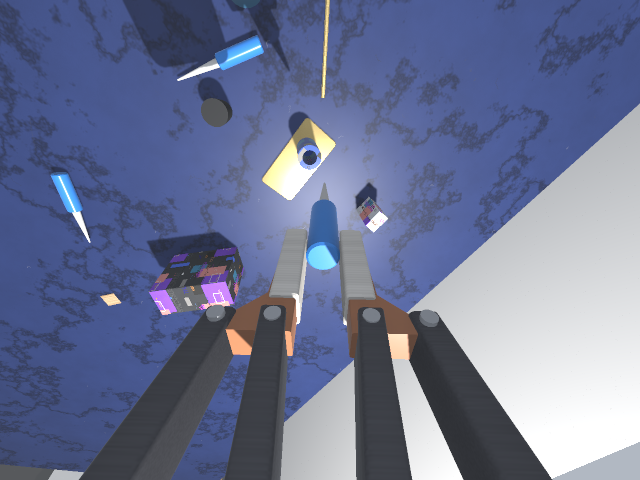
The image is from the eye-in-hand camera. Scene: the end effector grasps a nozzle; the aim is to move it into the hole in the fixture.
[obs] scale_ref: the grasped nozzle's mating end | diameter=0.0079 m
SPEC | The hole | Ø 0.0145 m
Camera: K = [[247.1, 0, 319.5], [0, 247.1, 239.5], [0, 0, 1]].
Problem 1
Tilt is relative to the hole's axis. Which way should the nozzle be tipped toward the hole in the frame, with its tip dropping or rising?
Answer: dropping
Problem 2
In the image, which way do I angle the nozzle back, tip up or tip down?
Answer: Tip down
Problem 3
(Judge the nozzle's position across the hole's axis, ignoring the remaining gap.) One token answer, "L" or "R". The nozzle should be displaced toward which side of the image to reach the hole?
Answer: L
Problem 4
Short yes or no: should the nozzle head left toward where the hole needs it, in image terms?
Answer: Yes
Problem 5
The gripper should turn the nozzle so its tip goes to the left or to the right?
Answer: So the tip goes to the left.
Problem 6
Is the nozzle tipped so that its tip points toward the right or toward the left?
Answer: Its tip points toward the right.
